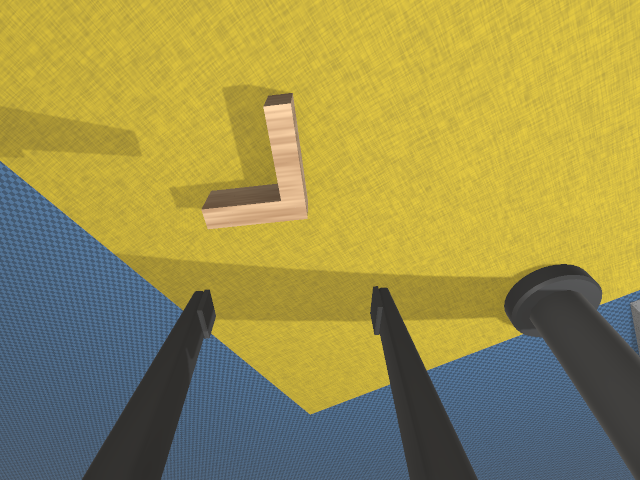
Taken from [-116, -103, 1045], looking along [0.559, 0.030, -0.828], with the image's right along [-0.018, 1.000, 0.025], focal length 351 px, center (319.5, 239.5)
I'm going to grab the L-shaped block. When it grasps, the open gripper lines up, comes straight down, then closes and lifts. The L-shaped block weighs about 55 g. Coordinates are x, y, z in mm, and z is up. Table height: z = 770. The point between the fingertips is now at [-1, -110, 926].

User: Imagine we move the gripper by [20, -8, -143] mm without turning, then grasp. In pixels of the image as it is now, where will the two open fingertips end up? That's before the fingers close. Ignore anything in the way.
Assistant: [246, 198] and [334, 197]

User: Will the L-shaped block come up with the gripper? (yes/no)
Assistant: no
